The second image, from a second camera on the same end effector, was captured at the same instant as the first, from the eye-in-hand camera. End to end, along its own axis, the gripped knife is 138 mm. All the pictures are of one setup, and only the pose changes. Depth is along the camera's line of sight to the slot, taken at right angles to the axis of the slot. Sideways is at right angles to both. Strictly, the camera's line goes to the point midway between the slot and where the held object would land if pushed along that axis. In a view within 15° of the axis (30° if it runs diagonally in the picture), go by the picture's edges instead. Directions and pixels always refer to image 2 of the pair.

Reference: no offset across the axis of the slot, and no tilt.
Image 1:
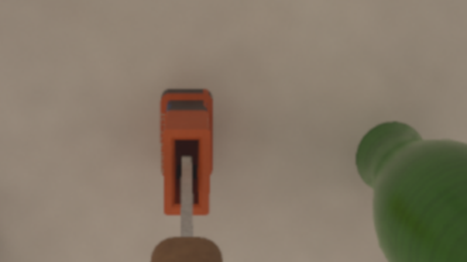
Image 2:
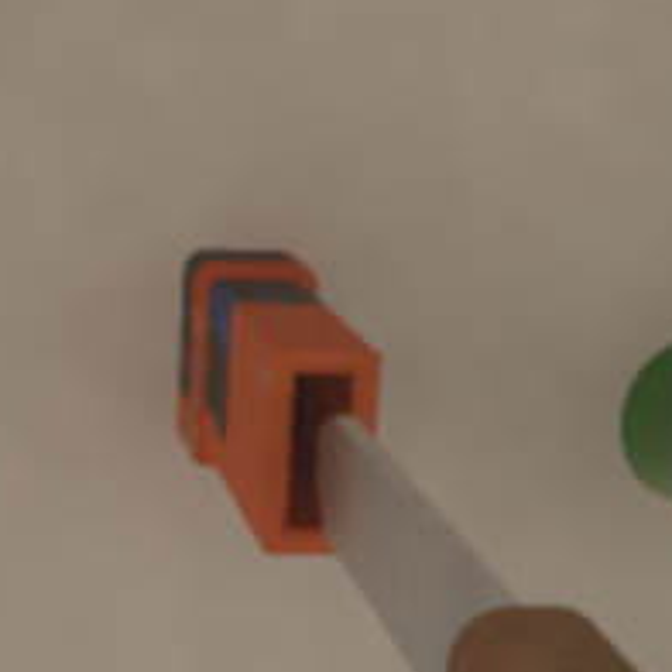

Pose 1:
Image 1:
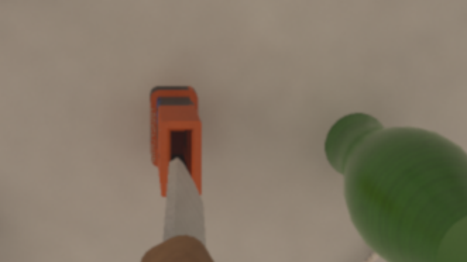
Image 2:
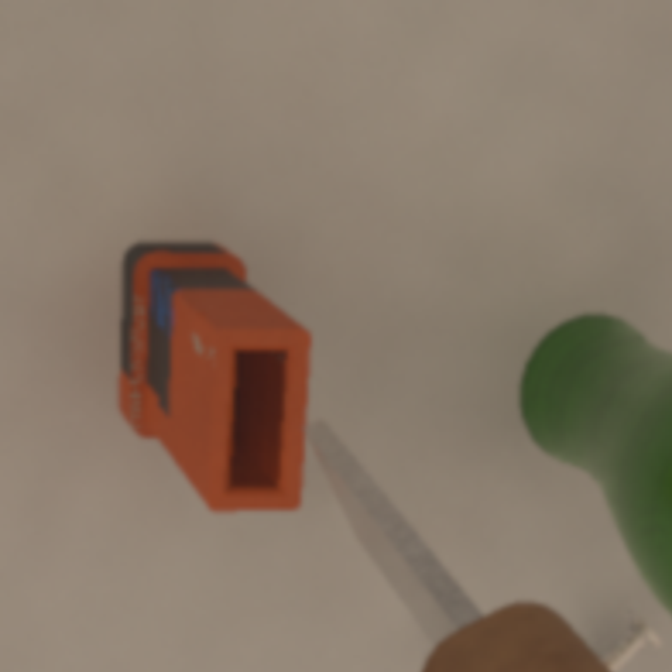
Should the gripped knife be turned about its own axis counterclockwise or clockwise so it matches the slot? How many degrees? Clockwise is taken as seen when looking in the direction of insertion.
29° clockwise

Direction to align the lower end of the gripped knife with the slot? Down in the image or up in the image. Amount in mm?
3 mm down
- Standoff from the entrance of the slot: 26 mm

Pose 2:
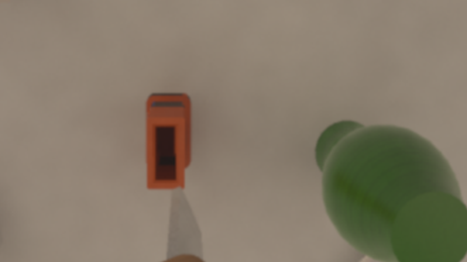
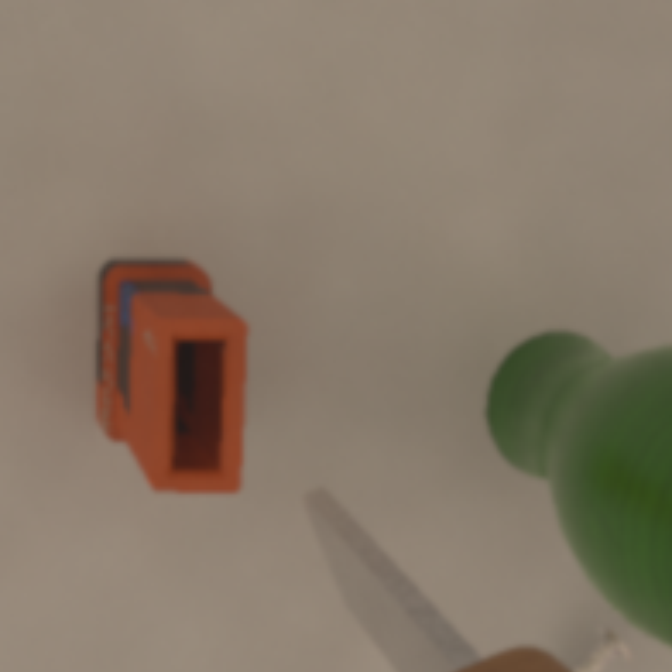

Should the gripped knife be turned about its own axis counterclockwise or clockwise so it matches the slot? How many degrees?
24° clockwise

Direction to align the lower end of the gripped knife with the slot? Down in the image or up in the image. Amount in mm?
5 mm up
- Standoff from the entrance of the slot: 40 mm

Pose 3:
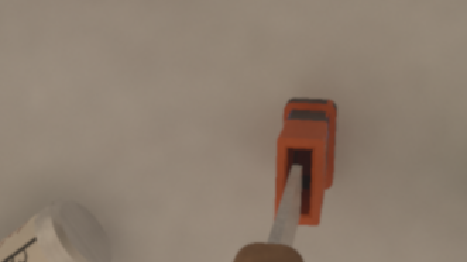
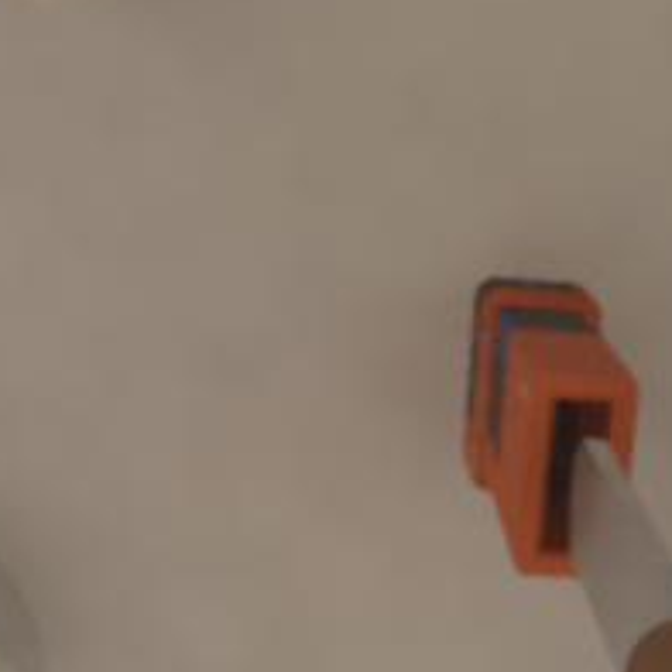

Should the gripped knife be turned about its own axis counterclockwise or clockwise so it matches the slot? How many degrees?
0°

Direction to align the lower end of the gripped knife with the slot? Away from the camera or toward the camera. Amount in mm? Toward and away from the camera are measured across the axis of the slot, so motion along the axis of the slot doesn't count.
0 mm
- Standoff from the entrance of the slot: 0 mm

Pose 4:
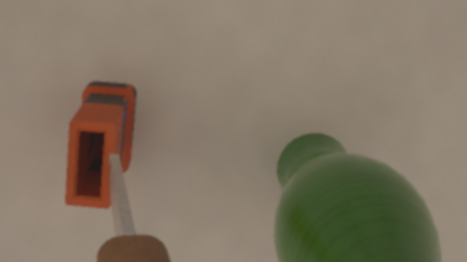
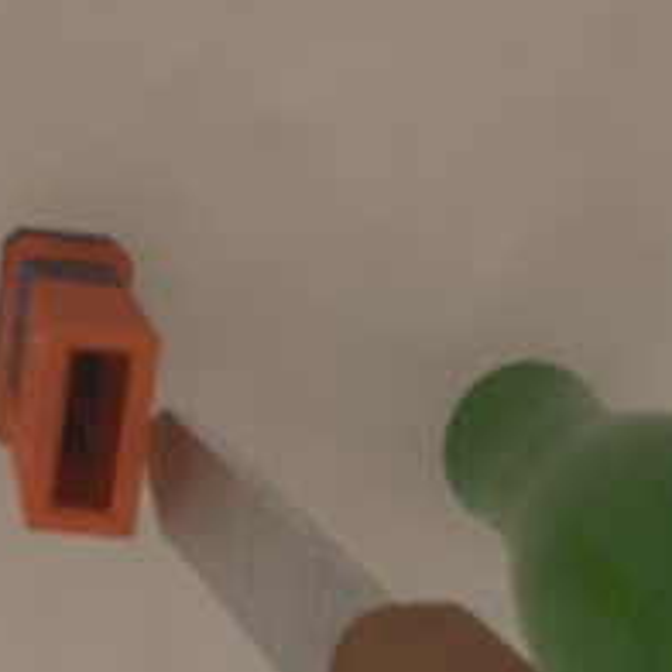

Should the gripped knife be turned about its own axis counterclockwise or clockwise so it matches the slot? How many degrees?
6° clockwise

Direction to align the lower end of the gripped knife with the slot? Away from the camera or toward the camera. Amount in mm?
3 mm toward
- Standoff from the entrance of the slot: 2 mm

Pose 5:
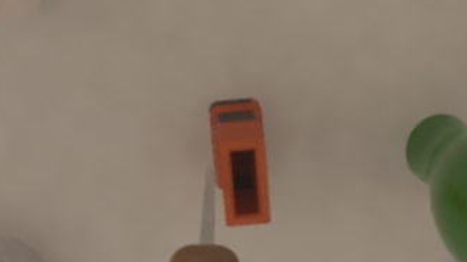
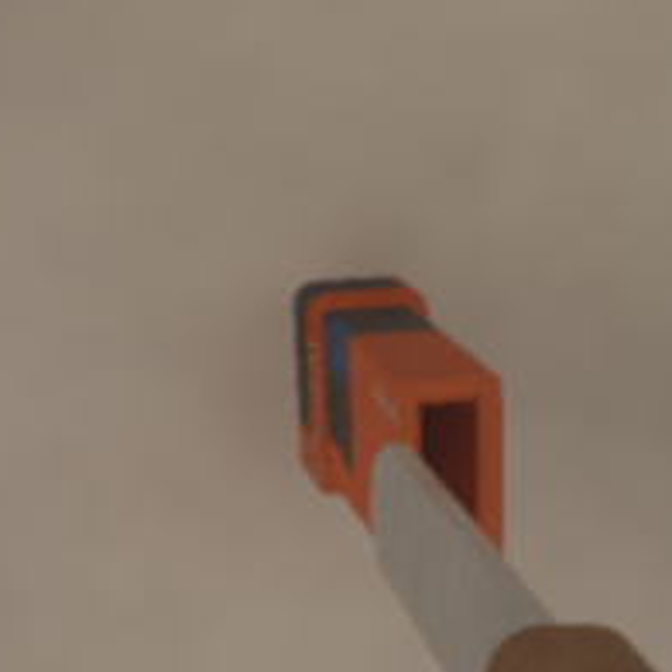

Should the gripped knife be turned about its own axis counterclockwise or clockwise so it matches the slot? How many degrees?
6° counterclockwise

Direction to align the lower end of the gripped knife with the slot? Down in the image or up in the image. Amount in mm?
0 mm
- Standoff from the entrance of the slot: 1 mm
